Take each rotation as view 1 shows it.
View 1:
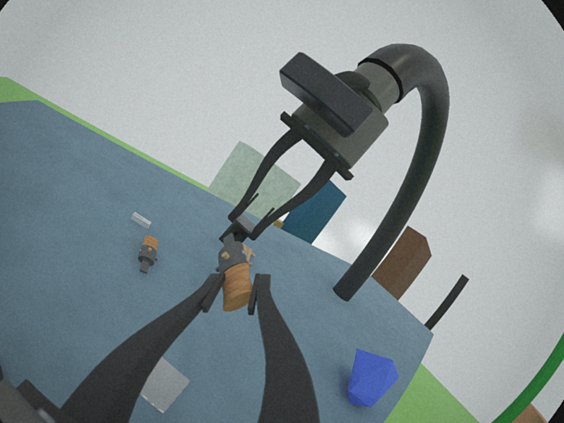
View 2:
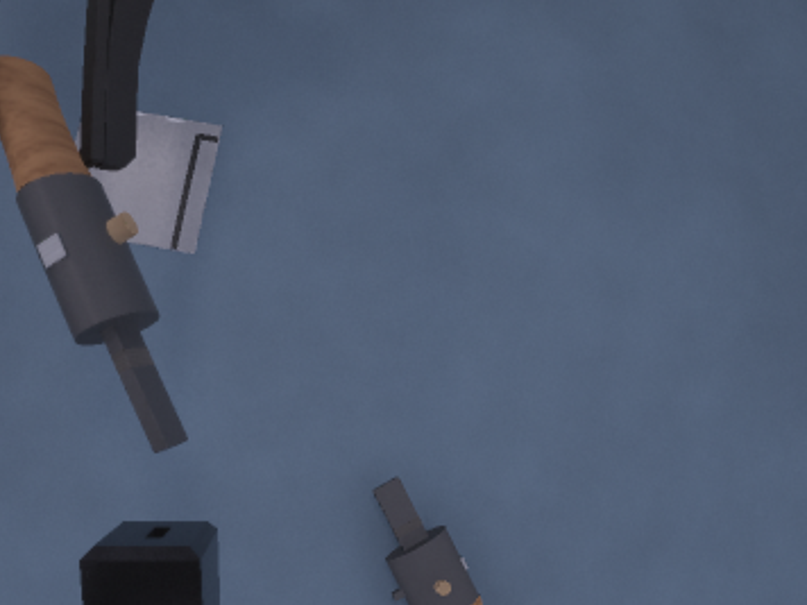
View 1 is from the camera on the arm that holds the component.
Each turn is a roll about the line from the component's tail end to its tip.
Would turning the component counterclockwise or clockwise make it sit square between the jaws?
Clockwise

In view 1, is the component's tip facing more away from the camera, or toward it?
Away
